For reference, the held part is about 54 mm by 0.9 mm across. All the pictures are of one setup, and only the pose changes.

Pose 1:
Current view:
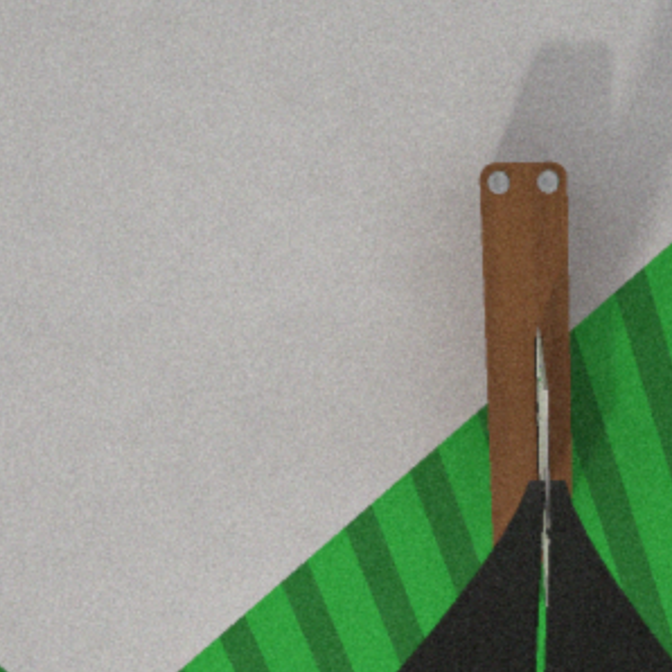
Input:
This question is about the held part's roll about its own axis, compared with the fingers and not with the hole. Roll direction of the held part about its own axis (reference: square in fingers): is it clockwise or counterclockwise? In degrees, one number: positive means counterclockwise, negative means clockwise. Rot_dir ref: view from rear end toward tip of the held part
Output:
0
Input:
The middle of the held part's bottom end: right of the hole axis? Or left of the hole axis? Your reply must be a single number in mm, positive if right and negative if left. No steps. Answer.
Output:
-0.2
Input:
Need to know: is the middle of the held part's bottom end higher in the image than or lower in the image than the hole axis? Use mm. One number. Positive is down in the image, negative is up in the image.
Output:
-3.3
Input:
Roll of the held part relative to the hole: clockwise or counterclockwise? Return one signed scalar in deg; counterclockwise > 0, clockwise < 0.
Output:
0
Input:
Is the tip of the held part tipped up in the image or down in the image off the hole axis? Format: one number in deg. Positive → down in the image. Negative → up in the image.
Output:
0
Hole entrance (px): (540, 427)

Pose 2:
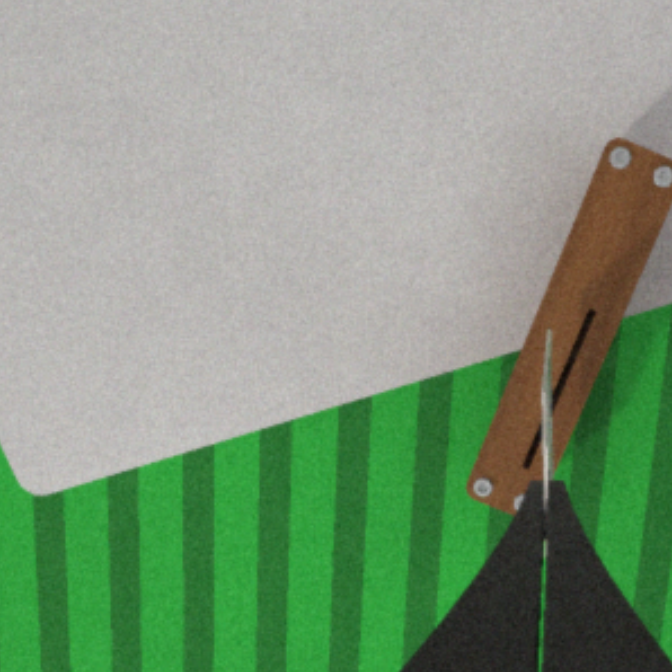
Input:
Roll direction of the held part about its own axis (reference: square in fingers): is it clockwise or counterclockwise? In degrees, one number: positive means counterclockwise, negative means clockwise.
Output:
0
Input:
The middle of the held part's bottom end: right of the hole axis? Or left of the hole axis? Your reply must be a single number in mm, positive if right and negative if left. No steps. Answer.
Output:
-1.8
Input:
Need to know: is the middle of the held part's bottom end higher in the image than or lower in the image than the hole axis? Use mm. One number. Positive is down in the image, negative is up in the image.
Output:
5.4
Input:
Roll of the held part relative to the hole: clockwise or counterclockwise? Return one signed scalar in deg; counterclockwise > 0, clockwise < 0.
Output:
24
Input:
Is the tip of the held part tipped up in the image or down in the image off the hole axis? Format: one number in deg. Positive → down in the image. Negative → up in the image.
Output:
0
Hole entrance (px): (558, 391)
